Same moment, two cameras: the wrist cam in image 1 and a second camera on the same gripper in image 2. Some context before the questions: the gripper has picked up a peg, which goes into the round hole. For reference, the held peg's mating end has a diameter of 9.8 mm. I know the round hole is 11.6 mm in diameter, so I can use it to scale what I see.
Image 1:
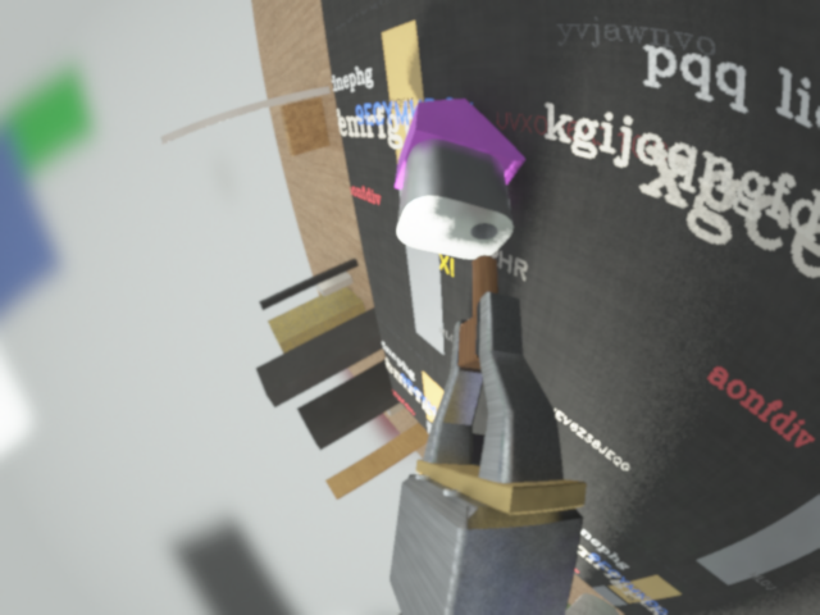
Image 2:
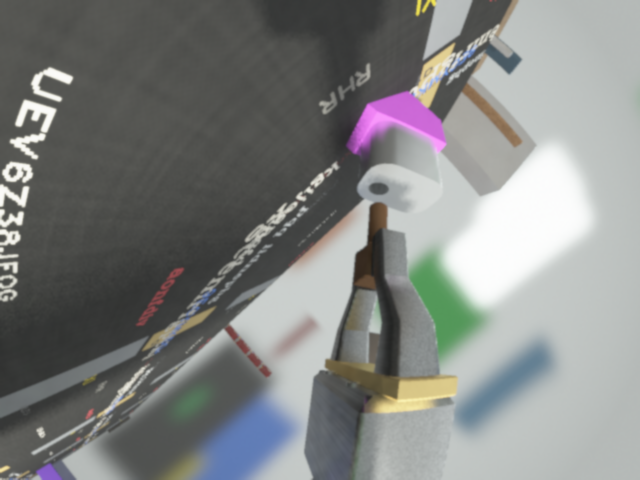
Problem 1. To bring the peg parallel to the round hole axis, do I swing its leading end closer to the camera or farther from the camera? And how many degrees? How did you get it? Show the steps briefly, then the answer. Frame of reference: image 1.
Leading end at (484, 258)
10 mm back along its center line: (485, 281)
If it were straight, that would be at (485, 280)
The difference has a component of 0.5 px farther from the camera
At about 1.23 px/mm, that's 0.5 / 1.23 = 0.4 mm
Its rear end leans asin(0.4 / 10) = 2° that way, so its leading end points closer to the camera
So: 2° farther
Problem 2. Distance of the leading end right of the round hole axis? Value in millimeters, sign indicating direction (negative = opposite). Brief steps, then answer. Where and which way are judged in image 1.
Leading end at (484, 258), round hole at (484, 231)
Gap along the axis ≈ 12.2 mm
Pushed straight in, it lands at (482, 234)
Its miss has a component of 1.4 px left
Scale that way ≈ 2.39 px/mm
Offset = 1.4 / 2.39 = 0.6 mm
So: -0.6
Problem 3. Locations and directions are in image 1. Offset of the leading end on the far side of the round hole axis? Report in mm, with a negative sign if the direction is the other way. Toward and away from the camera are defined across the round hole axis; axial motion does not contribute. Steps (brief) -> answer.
Image 1: leading end at (484, 258), round hole at (484, 231)
Image 2: leading end at (378, 205), round hole at (378, 188)
Let g be the gap along the axis, d the offset away from image 1's camera, and s the offset to the right in image 1
s ≈ -0.6 mm
In image 1 it looks 10.7 mm out along the axis: 0.8 g + 0.6 d = 10.7
In image 2 it looks 8.7 mm out along the axis: 0.79 g - 0.61 d + 0.04 s = 8.7
Solving: g = 12.2 mm, d = 1.5 mm
So: +1.5
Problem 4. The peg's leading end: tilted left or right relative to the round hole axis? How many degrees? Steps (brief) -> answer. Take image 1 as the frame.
Leading end at (484, 258)
10 mm back along its center line: (485, 281)
If it were straight, that would be at (485, 280)
The difference has a component of 0.5 px left
At about 2.59 px/mm, that's 0.5 / 2.59 = 0.2 mm
Its rear end leans asin(0.2 / 10) = 1° that way, so its leading end points right
So: 1° right
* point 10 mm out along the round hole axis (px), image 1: (485, 251)
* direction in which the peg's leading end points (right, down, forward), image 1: [0.07, -0.93, 0.35]
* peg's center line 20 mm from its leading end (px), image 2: (377, 239)
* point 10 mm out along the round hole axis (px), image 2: (377, 203)
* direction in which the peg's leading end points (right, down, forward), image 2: [0.16, -0.88, 0.45]
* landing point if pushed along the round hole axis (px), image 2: (379, 187)
